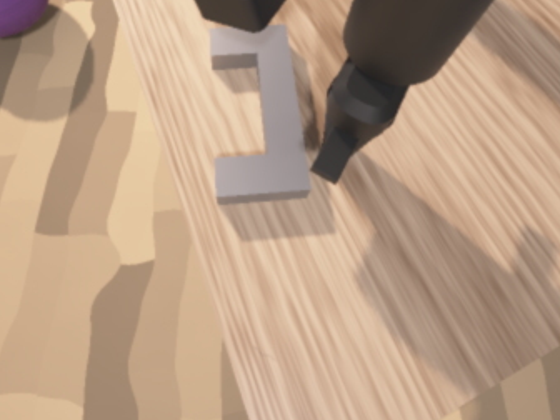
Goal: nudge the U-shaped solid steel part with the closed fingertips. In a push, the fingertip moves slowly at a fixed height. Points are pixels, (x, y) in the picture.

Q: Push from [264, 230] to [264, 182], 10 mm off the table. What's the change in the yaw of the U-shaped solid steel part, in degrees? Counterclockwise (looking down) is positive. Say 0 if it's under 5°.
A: 0
